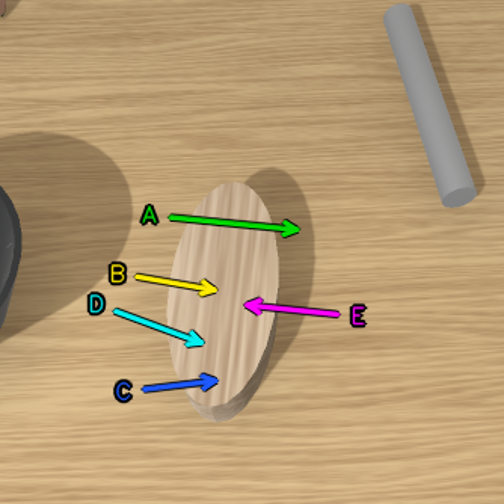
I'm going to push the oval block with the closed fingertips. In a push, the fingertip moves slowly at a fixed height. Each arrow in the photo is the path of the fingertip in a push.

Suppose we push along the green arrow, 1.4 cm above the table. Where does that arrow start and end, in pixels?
From [171, 217] to [296, 229]

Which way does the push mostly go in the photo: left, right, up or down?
right

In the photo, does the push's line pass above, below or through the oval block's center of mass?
Above it

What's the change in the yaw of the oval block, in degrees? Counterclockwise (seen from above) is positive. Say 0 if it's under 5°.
-41
